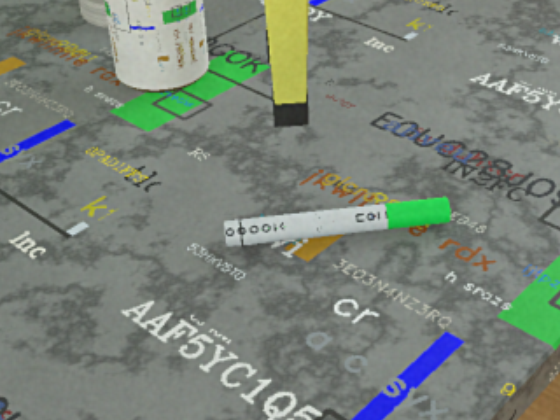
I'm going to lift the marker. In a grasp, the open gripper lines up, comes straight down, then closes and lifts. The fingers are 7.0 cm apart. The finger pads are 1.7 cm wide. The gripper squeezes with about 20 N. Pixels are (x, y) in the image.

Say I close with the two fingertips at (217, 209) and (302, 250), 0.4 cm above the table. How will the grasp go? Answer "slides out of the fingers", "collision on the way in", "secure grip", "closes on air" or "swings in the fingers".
secure grip
